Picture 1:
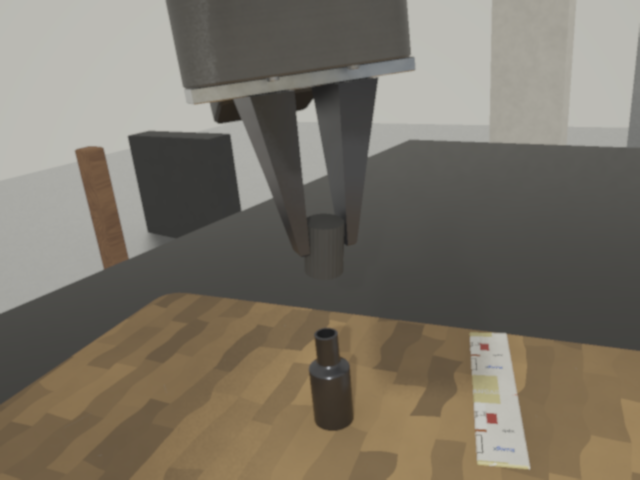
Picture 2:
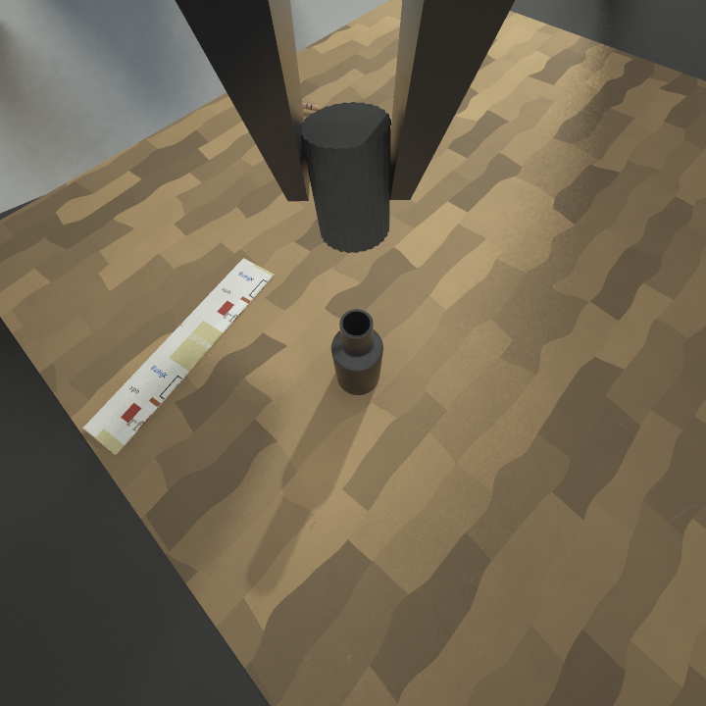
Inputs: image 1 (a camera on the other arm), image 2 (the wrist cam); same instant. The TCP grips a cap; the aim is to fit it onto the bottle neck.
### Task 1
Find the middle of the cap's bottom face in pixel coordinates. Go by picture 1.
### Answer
(323, 270)

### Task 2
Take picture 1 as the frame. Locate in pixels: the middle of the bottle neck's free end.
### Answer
(325, 333)

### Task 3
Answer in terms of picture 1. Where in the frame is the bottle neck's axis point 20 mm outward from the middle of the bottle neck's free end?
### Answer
(322, 298)

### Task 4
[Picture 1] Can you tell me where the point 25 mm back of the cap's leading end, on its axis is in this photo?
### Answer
(324, 222)

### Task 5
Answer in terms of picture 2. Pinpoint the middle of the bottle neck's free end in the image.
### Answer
(356, 323)

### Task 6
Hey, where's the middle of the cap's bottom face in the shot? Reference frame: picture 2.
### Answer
(354, 228)

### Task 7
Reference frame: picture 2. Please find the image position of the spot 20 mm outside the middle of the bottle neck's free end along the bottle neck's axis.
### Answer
(355, 291)

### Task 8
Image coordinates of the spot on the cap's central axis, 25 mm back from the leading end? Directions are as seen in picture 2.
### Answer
(345, 125)

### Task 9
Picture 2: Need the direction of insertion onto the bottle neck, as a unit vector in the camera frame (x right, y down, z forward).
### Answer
[0.03, 0.41, 0.91]

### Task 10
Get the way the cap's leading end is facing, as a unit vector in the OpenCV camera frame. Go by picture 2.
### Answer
[0.08, 0.51, 0.85]

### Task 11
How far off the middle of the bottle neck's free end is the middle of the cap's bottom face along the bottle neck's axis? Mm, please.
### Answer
38.0 mm

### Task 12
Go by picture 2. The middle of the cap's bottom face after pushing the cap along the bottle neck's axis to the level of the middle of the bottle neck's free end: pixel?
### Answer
(357, 305)

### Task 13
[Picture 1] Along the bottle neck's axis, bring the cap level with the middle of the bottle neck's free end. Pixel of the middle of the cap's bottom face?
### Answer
(330, 340)

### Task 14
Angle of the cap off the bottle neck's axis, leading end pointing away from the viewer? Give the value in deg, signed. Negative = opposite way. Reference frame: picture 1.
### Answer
+5.4

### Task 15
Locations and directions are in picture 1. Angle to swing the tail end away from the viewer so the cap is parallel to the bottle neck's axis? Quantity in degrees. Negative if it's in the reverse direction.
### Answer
+5.4

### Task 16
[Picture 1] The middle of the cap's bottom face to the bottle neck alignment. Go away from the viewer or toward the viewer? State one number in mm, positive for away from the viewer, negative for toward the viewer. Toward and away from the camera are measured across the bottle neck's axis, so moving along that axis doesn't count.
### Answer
+7.1

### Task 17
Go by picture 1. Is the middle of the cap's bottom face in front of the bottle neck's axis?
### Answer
Yes

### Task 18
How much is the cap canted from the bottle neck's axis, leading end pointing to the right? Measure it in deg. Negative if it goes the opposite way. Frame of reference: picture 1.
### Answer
-5.1

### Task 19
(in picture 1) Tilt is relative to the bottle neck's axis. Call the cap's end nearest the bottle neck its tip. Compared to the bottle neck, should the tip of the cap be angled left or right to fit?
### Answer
Right.

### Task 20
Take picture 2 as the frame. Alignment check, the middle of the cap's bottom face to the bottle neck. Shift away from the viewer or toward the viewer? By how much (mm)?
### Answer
Toward, 7.4 mm

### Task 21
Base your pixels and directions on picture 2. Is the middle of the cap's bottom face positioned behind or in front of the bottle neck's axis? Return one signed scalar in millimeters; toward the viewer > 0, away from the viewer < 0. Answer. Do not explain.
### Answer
-7.4
